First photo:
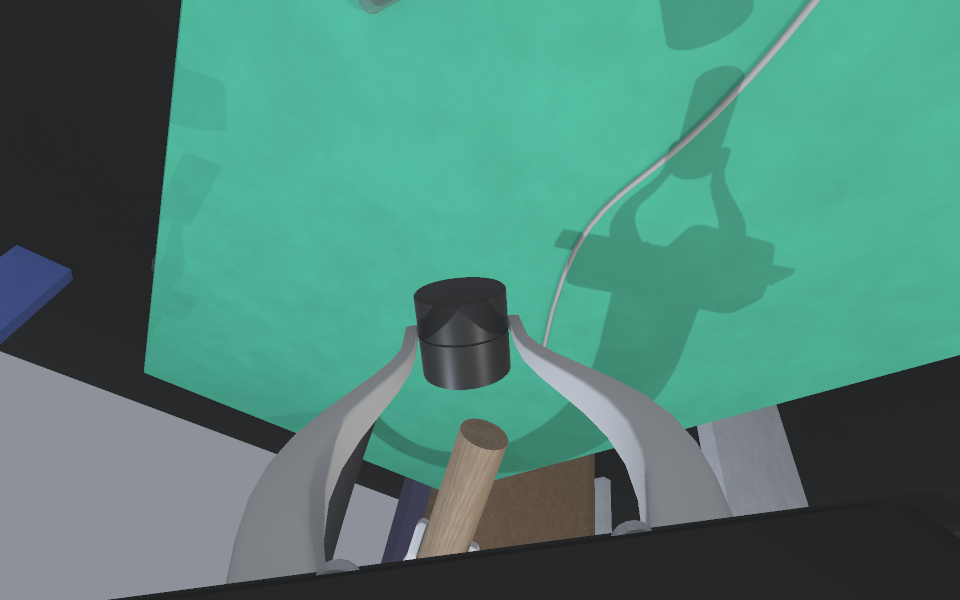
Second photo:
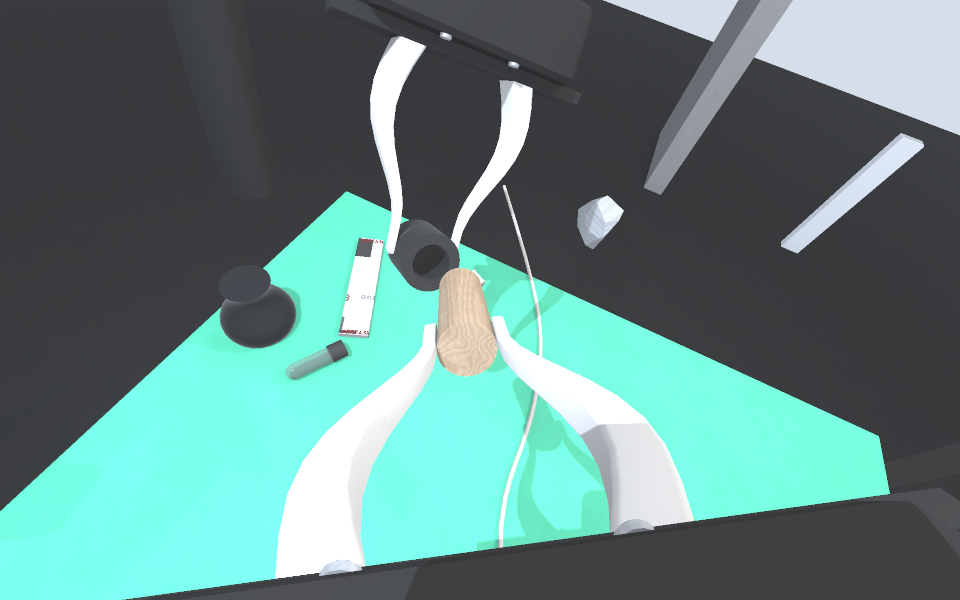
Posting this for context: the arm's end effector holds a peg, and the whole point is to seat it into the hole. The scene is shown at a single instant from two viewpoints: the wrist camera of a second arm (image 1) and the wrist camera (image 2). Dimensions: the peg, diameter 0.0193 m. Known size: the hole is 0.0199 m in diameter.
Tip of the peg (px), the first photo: (484, 433)
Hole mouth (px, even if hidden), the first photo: (467, 367)
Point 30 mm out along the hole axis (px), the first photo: (474, 438)
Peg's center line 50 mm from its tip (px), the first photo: (448, 534)
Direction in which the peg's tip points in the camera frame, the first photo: [0.29, -0.92, -0.25]
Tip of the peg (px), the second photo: (460, 288)
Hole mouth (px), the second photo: (431, 263)
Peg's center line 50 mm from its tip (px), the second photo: (465, 332)
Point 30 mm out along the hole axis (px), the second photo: (453, 285)
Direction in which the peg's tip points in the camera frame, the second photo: [-0.08, -0.34, 0.94]
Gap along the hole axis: 29 mm
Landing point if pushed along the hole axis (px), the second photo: (438, 266)
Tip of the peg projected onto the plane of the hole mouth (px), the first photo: (478, 364)

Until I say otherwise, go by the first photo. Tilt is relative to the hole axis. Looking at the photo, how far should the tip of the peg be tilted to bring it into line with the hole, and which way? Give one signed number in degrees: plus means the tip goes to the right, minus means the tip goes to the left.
-22°

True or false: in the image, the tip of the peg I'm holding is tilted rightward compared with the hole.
True

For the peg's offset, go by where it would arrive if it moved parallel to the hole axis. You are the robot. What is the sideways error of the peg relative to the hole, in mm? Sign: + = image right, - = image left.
+4 mm

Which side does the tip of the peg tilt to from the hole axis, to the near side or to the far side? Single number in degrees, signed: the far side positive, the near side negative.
1

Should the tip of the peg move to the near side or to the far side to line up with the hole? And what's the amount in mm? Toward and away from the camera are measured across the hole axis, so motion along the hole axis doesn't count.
Near side, 1 mm

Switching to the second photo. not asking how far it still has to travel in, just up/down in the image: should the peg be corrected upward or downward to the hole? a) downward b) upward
b

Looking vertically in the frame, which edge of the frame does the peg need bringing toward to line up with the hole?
The top edge
